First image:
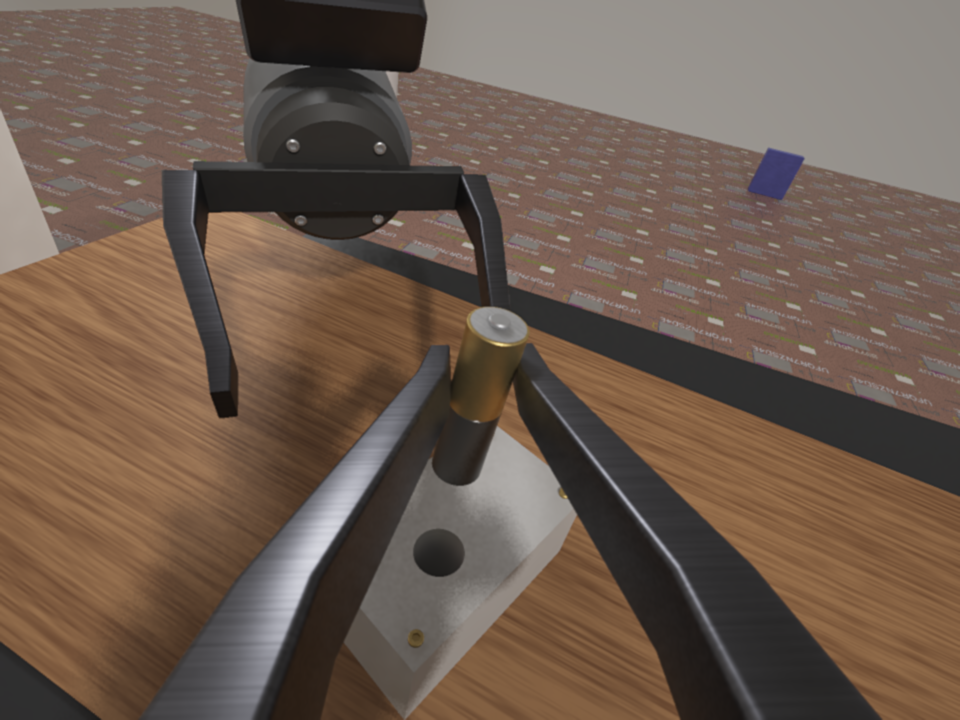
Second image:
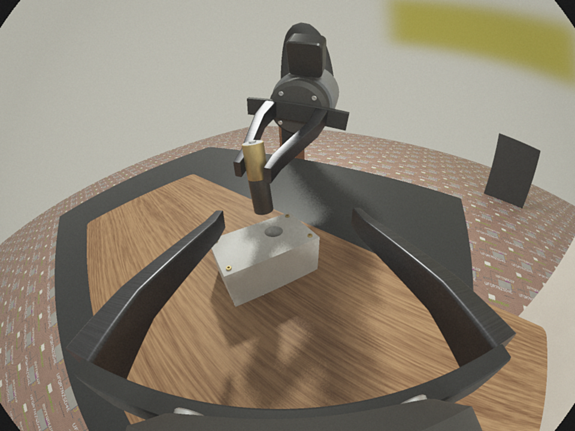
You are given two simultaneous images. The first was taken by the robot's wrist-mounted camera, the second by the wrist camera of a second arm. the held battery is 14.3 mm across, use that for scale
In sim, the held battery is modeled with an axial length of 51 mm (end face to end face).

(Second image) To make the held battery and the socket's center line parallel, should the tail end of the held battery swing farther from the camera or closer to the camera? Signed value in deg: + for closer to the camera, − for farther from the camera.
1
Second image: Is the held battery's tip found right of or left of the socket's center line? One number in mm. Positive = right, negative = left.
-5.8
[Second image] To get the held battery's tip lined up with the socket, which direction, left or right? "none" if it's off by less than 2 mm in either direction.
right
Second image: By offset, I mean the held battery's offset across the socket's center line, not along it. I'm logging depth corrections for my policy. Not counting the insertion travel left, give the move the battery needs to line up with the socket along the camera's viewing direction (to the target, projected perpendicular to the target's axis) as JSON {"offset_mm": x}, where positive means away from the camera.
{"offset_mm": 9.7}
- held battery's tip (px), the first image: (456, 465)
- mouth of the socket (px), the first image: (439, 551)
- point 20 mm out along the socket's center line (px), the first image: (446, 513)
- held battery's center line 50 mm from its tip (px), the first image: (498, 324)
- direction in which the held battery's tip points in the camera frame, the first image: [-0.22, 0.76, 0.62]
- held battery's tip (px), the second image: (263, 210)
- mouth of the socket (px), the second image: (273, 231)
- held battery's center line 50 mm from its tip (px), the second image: (252, 142)
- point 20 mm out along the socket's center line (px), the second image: (271, 210)
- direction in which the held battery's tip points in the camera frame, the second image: [0.10, 0.85, 0.51]
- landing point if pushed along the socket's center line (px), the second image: (267, 239)
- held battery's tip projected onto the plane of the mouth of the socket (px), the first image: (445, 519)
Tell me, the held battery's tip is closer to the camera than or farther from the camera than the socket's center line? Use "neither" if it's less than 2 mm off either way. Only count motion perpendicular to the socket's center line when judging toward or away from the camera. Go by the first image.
farther
